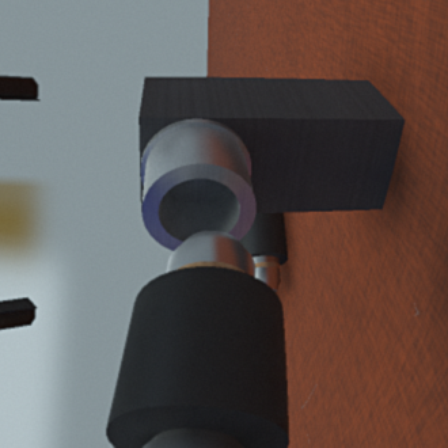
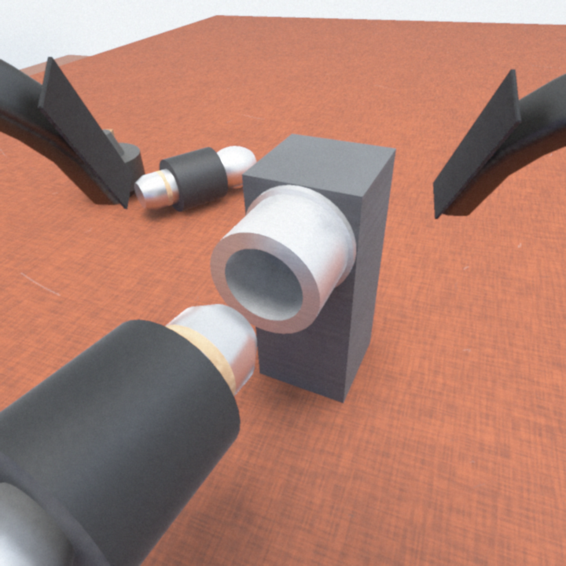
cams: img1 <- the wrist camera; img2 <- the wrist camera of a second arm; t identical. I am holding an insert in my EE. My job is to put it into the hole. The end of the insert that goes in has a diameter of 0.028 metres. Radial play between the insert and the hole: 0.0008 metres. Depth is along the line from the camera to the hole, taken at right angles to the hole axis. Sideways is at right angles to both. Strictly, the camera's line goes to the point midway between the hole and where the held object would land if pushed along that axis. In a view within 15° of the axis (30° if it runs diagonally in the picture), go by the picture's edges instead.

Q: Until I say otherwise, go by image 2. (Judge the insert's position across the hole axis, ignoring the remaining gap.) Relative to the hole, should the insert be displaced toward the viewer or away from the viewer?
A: Toward the viewer
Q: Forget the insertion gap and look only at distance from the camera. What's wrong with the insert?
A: Too far from the camera.
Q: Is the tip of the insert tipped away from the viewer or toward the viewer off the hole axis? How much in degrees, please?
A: 3.1° away
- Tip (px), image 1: [212, 253]
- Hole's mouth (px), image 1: [199, 212]
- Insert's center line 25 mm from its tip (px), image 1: [208, 312]
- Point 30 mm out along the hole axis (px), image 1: [202, 270]
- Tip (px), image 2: [228, 332]
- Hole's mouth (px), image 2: [262, 286]
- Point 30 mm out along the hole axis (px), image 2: [215, 345]
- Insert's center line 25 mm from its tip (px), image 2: [175, 384]
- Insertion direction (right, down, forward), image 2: [0.43, -0.57, 0.70]
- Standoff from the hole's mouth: 20.7 mm
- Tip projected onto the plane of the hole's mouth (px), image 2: [259, 293]
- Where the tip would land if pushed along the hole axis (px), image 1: [208, 215]
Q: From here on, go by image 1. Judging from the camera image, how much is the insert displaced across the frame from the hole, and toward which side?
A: 3.4 mm toward the right
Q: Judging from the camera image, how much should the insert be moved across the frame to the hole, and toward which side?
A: 3.4 mm toward the left
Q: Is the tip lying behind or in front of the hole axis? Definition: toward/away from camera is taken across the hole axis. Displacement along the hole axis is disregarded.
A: Behind
